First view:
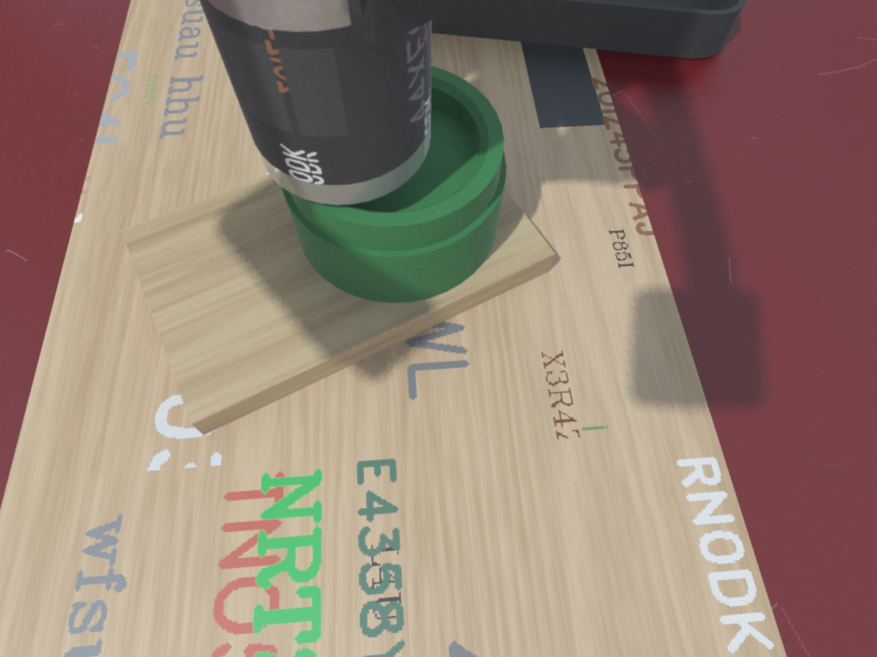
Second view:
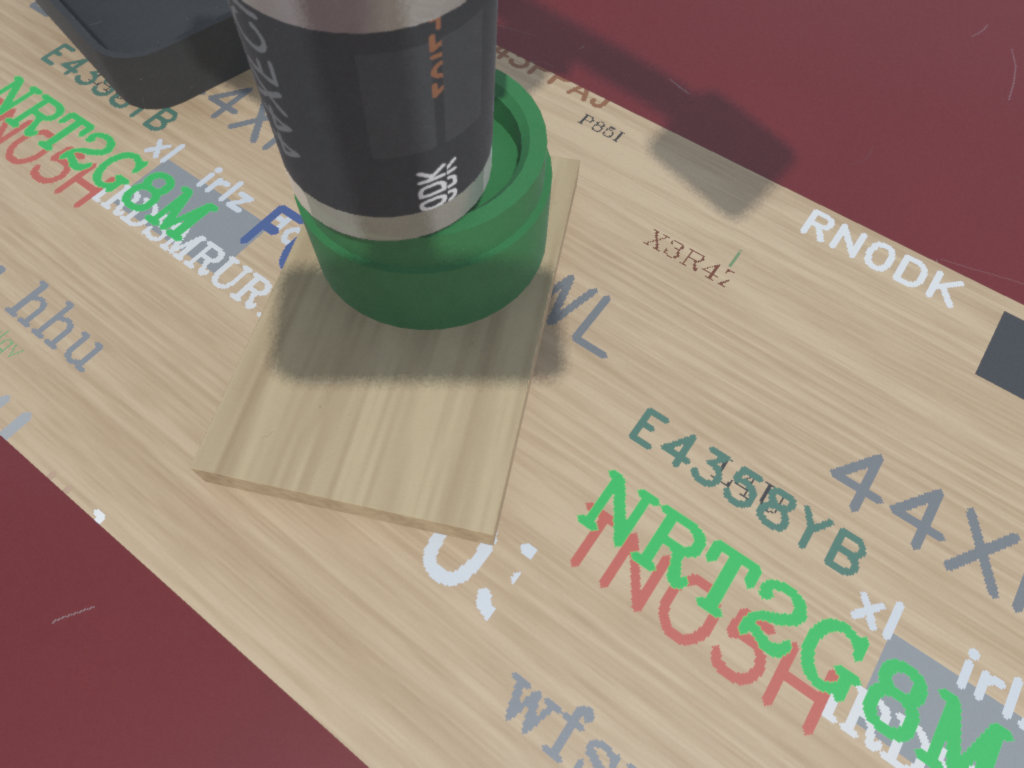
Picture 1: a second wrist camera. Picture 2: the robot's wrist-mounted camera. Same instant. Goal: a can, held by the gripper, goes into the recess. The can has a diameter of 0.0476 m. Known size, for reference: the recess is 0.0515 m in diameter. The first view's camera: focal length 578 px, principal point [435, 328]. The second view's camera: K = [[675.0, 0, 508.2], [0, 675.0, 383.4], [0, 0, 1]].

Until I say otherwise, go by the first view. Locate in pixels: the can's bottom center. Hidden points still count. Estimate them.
[345, 139]
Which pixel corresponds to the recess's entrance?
[391, 136]
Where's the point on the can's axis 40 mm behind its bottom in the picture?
[321, 7]
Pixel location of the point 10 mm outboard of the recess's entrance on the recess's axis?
[389, 108]
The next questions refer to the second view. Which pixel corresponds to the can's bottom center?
[391, 165]
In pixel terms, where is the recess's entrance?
[419, 136]
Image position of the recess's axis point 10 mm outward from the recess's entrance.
[414, 103]
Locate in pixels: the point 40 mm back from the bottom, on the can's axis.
[368, 9]
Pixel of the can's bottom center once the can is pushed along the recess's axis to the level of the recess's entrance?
[392, 172]
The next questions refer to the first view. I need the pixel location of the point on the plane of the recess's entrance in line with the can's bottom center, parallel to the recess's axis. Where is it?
[346, 145]
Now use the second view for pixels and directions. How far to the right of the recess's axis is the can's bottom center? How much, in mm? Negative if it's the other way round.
-8
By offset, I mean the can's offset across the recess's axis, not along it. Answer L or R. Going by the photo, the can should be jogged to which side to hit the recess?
R
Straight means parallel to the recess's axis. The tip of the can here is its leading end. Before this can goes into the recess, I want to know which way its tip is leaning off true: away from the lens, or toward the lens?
Away from the lens
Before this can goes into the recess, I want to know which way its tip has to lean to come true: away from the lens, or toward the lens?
Toward the lens
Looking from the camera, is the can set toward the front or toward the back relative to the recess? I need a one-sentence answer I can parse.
It is set toward the front.
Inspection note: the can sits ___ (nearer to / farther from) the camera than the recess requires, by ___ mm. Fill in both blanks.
Nearer to, 11 mm
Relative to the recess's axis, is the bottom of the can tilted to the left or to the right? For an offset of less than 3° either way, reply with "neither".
neither
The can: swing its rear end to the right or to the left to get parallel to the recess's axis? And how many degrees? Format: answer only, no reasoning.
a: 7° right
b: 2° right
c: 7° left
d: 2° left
d
